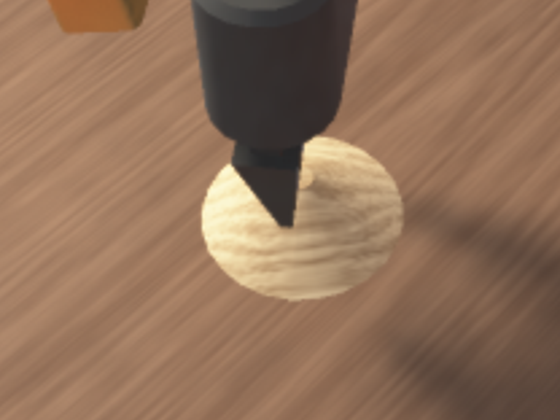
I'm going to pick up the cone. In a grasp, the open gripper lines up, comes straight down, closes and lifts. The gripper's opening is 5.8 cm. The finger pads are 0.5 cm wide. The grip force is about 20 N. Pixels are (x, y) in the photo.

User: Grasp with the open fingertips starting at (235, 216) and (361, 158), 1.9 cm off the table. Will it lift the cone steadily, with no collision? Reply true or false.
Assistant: false
